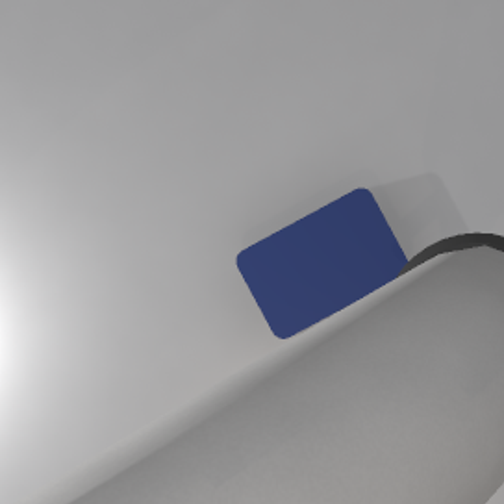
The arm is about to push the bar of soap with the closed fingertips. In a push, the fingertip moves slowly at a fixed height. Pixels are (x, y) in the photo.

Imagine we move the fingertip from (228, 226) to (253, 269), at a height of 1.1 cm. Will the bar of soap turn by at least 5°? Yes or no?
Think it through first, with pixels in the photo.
In the photo, it goes mostly down.
The center of mass is at (323, 262).
The push's line passes left of the center of mass.
Pushing down, left of the center of mass, turns it counterclockwise.
Answer: Yes
